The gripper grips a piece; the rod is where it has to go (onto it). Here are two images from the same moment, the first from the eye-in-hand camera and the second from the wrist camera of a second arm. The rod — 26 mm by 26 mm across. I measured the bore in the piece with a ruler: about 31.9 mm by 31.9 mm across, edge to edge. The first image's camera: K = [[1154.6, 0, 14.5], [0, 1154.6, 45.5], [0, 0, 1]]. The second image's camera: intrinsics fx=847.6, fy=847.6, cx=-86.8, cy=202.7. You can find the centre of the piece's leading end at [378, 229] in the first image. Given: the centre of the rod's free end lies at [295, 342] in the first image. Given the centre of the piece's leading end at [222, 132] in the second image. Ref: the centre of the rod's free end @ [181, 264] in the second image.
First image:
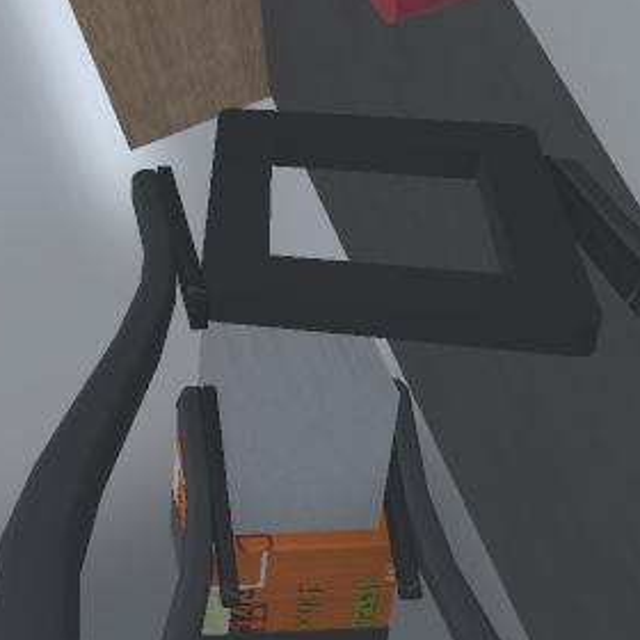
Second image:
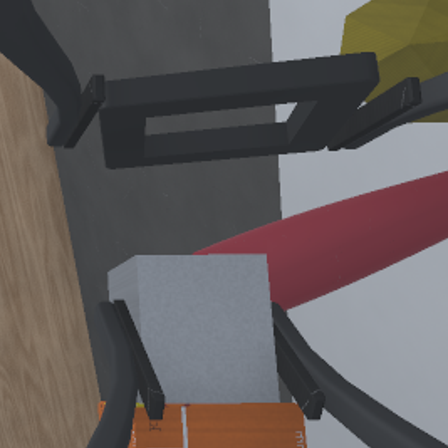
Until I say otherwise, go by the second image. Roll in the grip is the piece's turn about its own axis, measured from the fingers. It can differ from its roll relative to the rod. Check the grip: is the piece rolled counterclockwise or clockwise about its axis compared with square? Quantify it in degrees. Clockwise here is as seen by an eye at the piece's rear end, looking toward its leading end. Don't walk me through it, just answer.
Clockwise, 14.0°
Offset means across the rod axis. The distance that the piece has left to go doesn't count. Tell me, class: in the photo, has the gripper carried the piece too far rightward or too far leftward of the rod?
It has carried it too far rightward.
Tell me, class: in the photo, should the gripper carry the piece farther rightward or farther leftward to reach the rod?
It should carry it farther leftward.
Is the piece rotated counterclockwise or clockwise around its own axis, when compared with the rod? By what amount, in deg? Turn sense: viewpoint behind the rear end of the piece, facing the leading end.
Clockwise, 14.0°
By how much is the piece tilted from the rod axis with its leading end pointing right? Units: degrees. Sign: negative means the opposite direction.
1.5
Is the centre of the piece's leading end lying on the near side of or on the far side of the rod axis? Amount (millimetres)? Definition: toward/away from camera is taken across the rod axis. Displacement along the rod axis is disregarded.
Near side, 4.4 mm
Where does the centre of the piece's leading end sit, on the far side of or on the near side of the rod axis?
Near side
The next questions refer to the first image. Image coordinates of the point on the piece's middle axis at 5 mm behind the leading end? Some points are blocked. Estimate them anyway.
[381, 201]
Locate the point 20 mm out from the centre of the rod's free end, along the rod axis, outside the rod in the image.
[306, 242]
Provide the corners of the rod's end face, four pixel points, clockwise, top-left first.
[203, 296], [350, 290], [400, 395], [233, 401]
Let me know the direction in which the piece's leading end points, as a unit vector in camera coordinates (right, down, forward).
[0.05, 0.90, 0.44]
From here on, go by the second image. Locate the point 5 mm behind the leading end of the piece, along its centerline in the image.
[219, 109]
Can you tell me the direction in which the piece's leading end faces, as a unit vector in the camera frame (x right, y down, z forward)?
[0.03, 0.98, -0.21]
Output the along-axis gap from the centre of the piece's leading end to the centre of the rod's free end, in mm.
27.3 mm
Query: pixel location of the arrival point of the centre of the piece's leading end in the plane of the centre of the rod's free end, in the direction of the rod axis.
[232, 258]
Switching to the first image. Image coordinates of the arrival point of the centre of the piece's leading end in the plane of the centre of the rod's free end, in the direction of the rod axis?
[359, 371]
